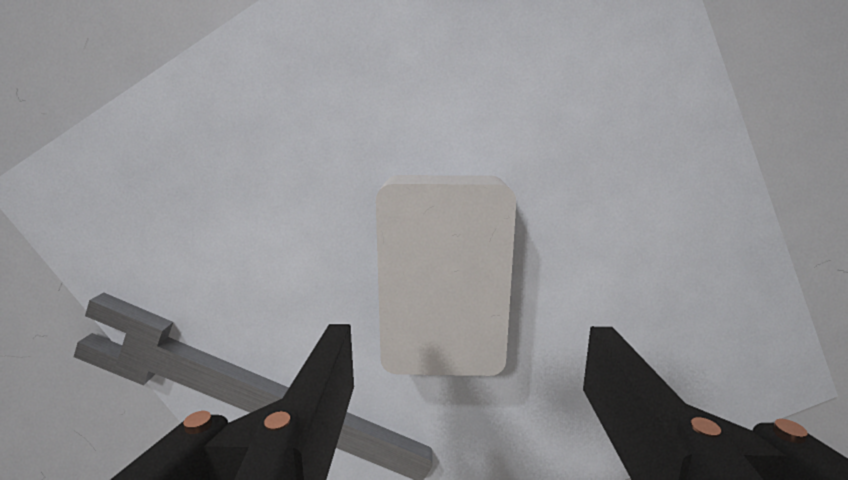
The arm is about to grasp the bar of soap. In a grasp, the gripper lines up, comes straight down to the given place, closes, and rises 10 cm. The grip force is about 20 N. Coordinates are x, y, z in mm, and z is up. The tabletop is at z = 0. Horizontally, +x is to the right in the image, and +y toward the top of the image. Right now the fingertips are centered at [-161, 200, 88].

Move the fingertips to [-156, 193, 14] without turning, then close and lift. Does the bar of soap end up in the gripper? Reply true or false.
false

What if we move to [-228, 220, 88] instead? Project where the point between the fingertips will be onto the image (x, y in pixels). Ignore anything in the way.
[231, 294]

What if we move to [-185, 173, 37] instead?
[400, 347]

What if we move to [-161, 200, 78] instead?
[466, 340]
